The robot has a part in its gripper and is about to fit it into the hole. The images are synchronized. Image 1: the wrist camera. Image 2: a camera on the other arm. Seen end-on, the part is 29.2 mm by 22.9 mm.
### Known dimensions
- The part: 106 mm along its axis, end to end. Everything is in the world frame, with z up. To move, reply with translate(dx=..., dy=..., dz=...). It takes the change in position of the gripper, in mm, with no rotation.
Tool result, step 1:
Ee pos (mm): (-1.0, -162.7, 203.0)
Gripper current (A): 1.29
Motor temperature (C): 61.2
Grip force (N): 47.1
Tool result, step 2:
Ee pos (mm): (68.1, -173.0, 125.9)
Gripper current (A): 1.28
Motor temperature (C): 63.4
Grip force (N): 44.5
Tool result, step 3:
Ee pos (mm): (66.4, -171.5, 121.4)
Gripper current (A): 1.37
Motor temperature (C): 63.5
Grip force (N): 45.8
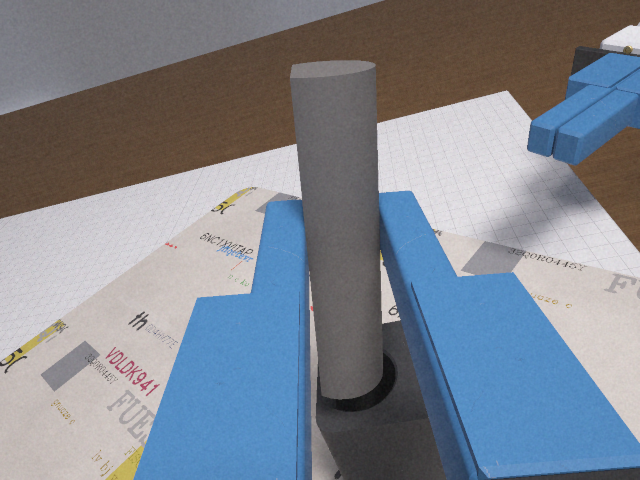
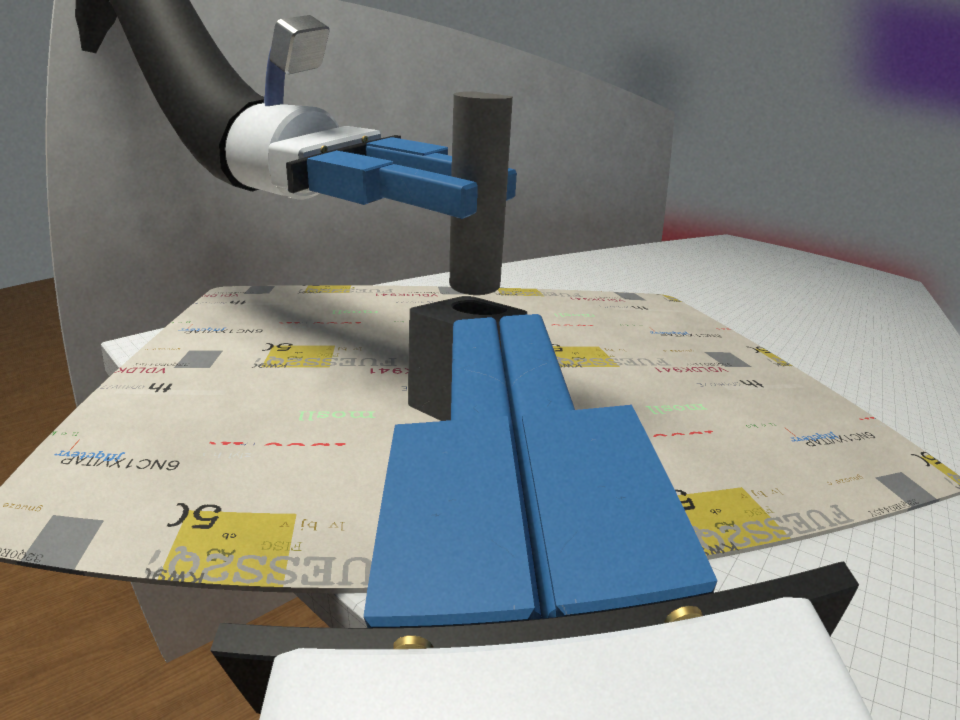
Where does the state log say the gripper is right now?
(66.4, -171.5, 121.4)
